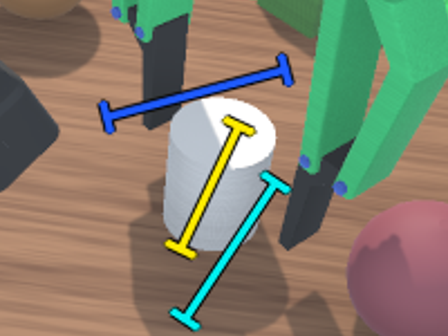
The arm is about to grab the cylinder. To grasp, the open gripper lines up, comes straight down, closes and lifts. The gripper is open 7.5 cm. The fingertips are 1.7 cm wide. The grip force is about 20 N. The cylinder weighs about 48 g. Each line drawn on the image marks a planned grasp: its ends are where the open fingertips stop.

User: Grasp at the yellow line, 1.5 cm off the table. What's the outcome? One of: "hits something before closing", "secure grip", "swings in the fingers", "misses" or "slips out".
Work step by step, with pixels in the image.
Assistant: Open fingertips: (180, 249) and (238, 126)
Way in: clear.
The fingers overlap it by 3.0 cm from their tips.
Width at the pads: 3.8 cm
Once gripped, the pads press on it head-on.
Weight: about 48 g
Center of mass: (216, 175), 0.2 cm horizontally from the middle of where it's gripped
The pads can hold that.
Answer: secure grip
